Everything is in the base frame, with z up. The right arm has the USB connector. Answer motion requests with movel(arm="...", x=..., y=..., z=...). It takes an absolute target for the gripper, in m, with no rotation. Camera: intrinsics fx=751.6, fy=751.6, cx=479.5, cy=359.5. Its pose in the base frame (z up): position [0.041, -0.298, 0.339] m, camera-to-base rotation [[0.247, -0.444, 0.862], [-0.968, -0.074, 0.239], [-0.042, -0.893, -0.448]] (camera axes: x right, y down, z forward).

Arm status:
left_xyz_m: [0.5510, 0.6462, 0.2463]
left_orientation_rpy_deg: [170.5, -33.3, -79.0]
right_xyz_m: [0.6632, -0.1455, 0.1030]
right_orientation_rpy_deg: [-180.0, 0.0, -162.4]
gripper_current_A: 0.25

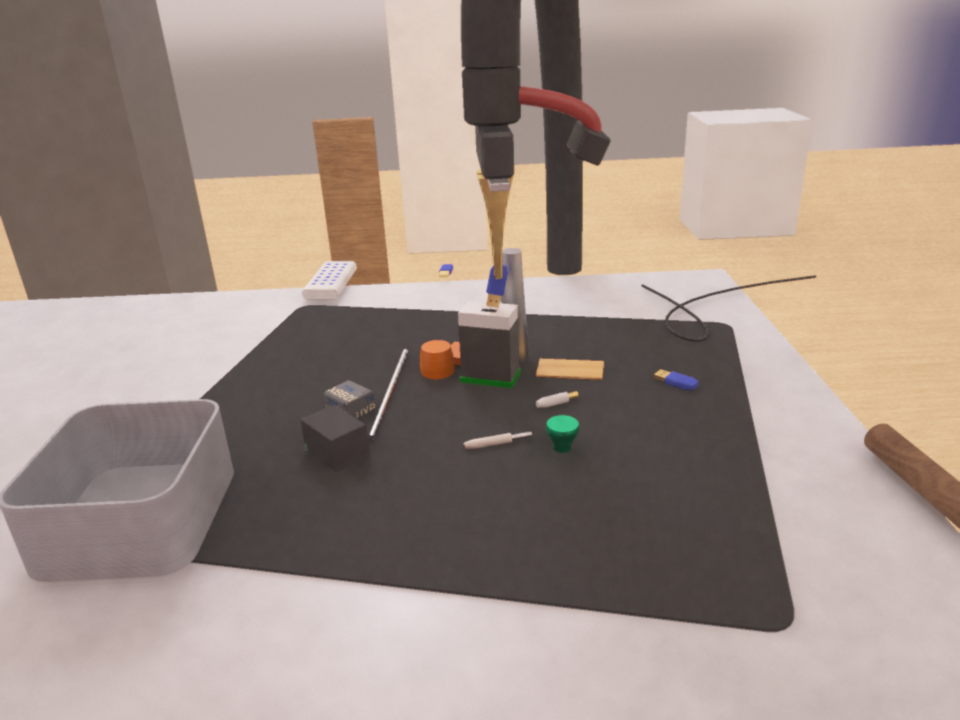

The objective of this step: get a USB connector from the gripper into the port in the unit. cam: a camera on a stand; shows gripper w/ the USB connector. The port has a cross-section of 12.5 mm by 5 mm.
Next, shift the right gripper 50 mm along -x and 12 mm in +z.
movel(arm="right", x=0.6132, y=-0.1455, z=0.1150)
